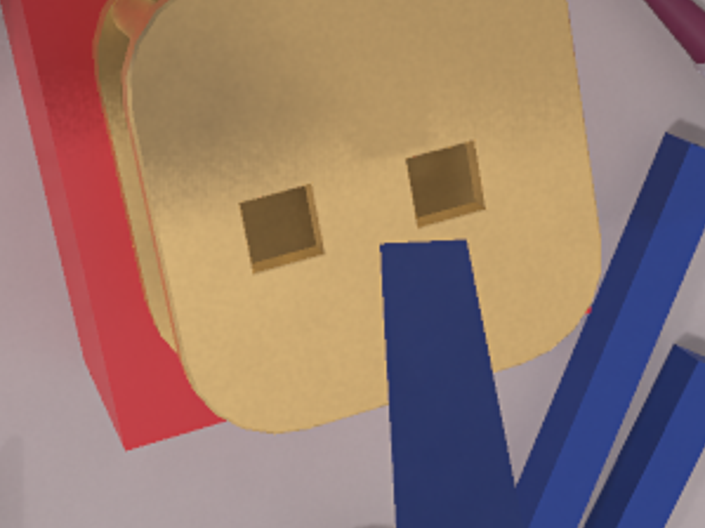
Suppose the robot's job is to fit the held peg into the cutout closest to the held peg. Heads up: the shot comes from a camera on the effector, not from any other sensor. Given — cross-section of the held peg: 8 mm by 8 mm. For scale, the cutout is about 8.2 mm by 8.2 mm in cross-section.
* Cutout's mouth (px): [283, 229]
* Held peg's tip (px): [425, 281]
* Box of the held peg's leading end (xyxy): [379, 239, 469, 323]
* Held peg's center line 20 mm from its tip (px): [436, 376]
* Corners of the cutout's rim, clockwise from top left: [240, 203], [311, 184], [325, 254], [254, 273]
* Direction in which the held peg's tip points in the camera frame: [0.01, -0.28, 0.96]
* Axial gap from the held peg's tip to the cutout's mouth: 30.4 mm
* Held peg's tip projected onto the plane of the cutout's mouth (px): [328, 197]
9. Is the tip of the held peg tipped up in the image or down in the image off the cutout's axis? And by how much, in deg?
4 deg up
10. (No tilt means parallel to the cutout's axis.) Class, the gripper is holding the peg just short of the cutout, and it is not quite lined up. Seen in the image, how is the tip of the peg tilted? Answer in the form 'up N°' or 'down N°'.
up 4°
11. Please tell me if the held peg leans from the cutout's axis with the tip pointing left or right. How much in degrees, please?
17 deg right
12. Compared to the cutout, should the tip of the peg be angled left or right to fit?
Left.
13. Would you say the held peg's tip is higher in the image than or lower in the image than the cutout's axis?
Higher
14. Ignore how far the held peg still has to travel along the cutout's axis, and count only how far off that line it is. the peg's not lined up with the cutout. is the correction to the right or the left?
to the left
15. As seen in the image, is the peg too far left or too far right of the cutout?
Too far right
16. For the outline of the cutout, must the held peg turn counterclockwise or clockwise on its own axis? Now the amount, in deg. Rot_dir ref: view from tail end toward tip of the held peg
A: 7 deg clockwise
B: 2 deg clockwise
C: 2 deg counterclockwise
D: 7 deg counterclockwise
D
